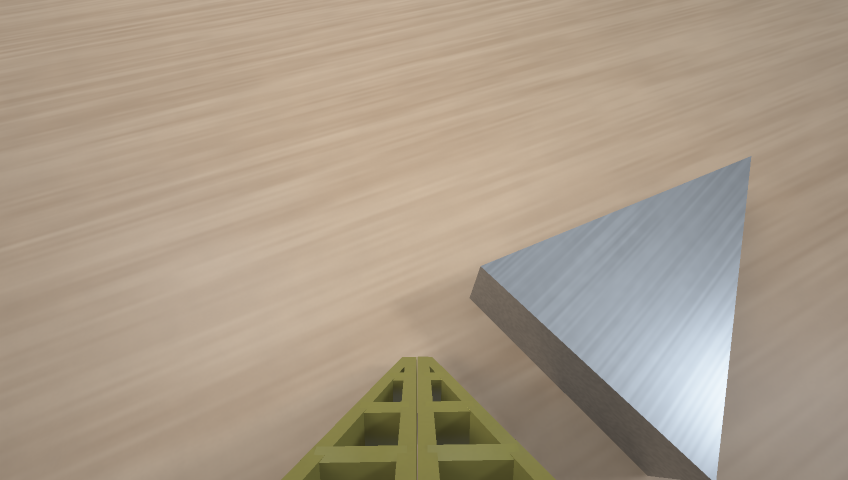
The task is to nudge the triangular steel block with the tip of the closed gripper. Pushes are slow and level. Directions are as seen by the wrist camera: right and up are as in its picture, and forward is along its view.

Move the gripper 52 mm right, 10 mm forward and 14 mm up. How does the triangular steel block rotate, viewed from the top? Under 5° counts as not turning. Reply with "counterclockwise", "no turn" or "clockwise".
no turn

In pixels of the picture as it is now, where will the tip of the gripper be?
[589, 306]

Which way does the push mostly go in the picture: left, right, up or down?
right

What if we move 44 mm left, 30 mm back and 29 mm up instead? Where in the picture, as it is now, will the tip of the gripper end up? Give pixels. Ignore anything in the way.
[173, 267]

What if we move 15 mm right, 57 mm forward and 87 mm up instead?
[453, 121]
